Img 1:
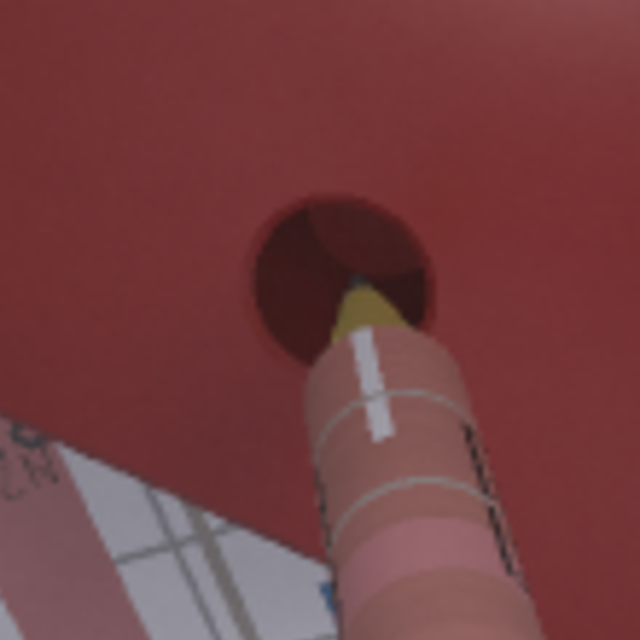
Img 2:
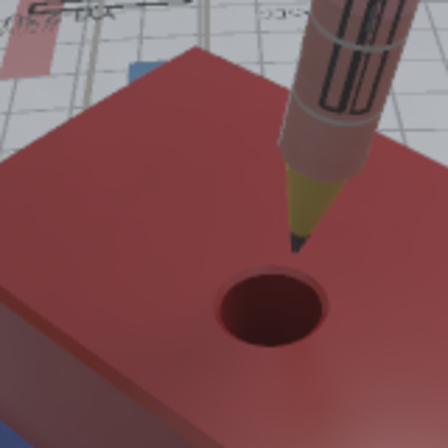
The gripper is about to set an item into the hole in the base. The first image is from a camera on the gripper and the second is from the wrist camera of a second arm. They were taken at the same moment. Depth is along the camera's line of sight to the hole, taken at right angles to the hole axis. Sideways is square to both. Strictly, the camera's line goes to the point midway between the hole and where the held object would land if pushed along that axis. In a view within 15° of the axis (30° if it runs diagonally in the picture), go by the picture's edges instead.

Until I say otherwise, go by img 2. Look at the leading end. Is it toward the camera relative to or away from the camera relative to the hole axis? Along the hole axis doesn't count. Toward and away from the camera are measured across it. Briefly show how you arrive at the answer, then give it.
Img 2: leading end at (295, 250), hole at (270, 304)
Img 1: leading end at (358, 281), hole at (339, 293)
Let g be the gap along the axis, d the offset away from img 2's camera, and s the offset to the right in img 2
s ≈ 3.4 mm
In img 2 it looks 7.4 mm out along the axis: 0.71 g + 0.71 d - 0.01 s = 7.4
In img 1 it looks -1.5 mm out along the axis: 0.3 g - 0.72 d - 0.63 s = -1.5
Solving: g = 8.0 mm, d = 2.5 mm
So: Away
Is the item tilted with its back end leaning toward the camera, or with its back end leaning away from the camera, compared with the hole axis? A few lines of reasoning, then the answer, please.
Leading end at (295, 250)
30 mm back along its center line: (338, 95)
If it were straight, that would be at (296, 66)
The difference has a component of 23.6 px toward the camera
At about 4.57 px/mm, that's 23.6 / 4.57 = 5.2 mm
Its back end leans asin(5.2 / 30) = 10° that way, so its leading end points away from the camera
So: Toward
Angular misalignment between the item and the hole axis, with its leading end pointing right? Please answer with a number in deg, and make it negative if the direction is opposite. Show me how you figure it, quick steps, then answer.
Leading end at (295, 250)
30 mm back along its center line: (338, 95)
If it were straight, that would be at (296, 66)
The difference has a component of 40.2 px right
At about 8.49 px/mm, that's 40.2 / 8.49 = 4.7 mm
Its back end leans asin(4.7 / 30) = 9° that way, so its leading end points left
So: -9
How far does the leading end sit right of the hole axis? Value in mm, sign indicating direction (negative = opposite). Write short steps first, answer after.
Leading end at (295, 250), hole at (270, 304)
Gap along the axis ≈ 8.0 mm
Pushed straight in, it lands at (294, 292)
Its miss has a component of 23.8 px right
Scale that way ≈ 7.03 px/mm
Offset = 23.8 / 7.03 = 3.4 mm
So: 3.4
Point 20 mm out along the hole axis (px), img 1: (305, 368)
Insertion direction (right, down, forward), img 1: [0.00, -0.48, 0.88]
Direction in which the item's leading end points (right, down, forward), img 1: [-0.19, -0.58, 0.79]
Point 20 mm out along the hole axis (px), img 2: (269, 194)
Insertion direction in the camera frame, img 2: [-0.04, 0.64, 0.77]
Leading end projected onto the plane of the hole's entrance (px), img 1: (369, 255)
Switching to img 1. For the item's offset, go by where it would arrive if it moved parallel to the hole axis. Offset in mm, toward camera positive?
4.1 mm
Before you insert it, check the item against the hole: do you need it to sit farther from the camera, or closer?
Farther
